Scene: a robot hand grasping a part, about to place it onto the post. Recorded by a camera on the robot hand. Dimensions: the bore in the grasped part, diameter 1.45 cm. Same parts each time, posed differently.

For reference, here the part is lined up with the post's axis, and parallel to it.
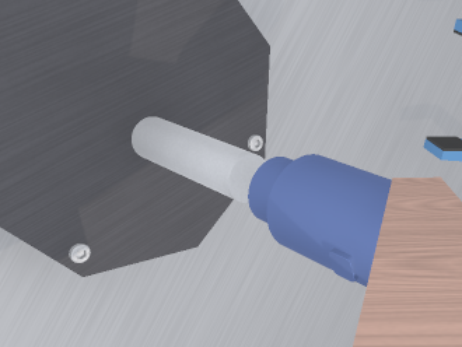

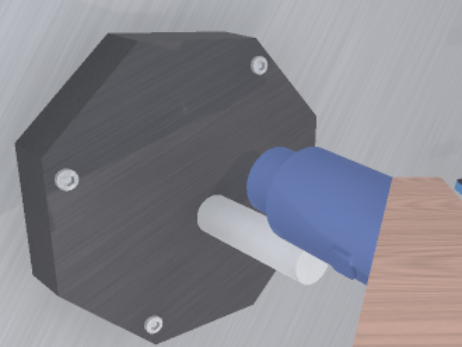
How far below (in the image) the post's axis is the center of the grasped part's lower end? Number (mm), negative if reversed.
-16.9

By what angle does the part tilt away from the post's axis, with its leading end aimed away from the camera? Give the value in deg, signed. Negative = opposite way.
-2.4

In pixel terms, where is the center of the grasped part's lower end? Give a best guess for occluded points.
[273, 179]

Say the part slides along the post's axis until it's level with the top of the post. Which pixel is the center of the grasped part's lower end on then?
[271, 178]

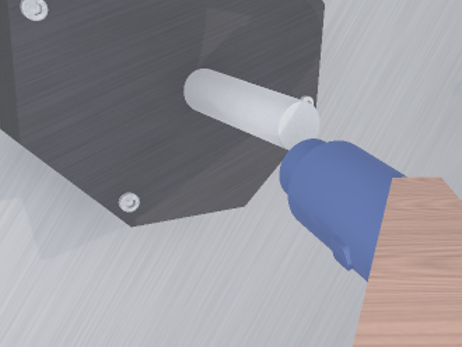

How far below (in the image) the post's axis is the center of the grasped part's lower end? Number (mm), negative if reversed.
9.8

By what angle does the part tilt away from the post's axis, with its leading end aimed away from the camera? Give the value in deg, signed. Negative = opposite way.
6.5

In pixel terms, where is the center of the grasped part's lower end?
[308, 169]

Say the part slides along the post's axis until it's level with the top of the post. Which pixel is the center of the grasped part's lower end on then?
[301, 166]

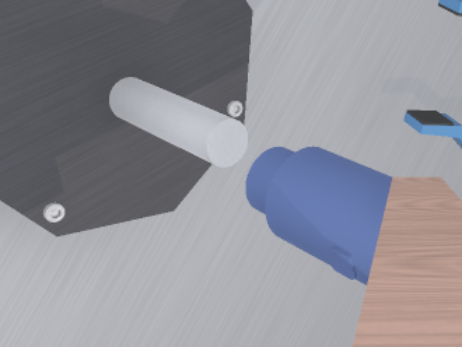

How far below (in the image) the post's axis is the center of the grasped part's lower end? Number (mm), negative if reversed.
3.8

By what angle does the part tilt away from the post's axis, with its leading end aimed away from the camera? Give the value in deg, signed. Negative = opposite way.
0.0

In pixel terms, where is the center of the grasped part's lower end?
[271, 179]

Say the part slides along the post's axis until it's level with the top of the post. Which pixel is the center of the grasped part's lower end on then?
[227, 158]

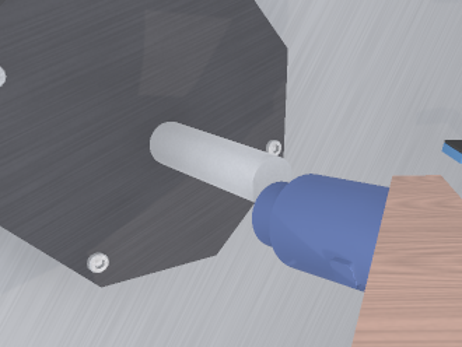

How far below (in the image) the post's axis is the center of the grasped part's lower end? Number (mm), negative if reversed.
7.6

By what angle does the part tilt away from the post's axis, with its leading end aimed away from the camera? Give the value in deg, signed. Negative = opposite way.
4.2

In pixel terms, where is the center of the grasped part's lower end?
[278, 214]

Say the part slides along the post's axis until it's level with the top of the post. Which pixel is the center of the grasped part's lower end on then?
[274, 212]

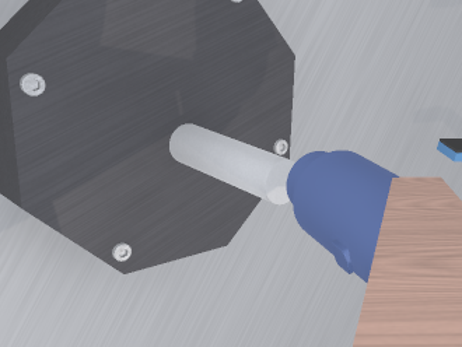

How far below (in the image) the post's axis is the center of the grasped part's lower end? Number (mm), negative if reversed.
-3.5

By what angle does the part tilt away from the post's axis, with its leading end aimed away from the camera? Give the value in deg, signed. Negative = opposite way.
14.9

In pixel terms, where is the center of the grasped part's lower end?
[315, 181]

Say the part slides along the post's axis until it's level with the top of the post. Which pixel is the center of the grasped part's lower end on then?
[281, 168]
